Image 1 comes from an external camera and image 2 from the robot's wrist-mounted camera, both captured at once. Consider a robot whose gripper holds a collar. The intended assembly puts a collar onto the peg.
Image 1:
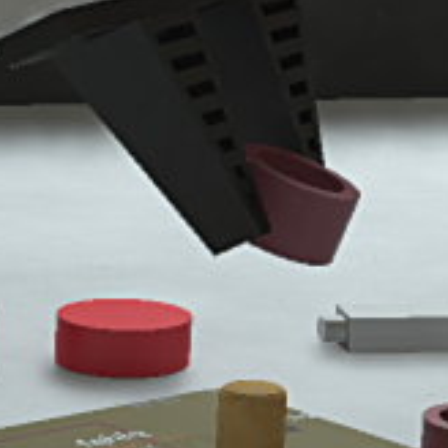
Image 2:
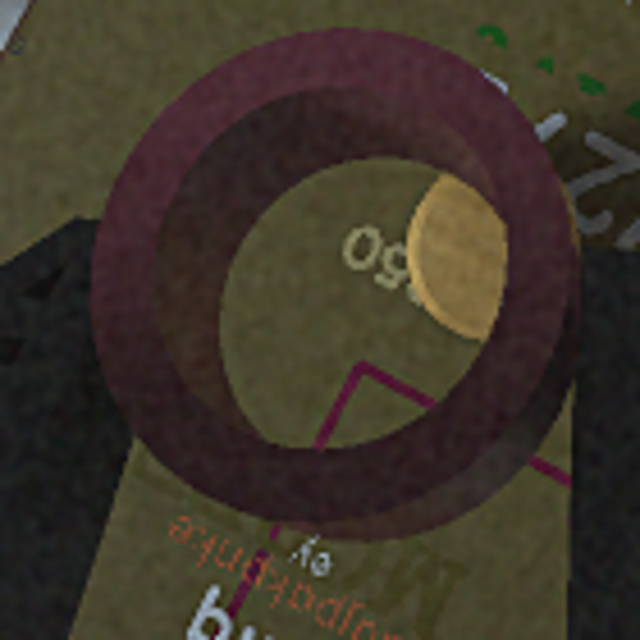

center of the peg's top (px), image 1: (253, 387)
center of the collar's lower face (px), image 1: (273, 237)
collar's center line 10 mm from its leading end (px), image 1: (291, 194)
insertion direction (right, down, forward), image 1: [-0.06, 0.99, 0.09]
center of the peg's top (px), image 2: (492, 252)
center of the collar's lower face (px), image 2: (373, 311)
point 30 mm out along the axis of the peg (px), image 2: (476, 313)
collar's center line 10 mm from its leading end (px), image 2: (346, 278)
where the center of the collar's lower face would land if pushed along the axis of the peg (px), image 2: (412, 249)
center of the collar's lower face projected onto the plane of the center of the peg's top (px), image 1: (265, 380)
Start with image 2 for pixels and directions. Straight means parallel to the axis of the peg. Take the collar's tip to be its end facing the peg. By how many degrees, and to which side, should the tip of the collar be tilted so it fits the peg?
4° to the left
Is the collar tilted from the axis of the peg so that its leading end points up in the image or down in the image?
down
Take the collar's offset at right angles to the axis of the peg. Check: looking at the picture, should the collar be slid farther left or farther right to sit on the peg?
Farther right
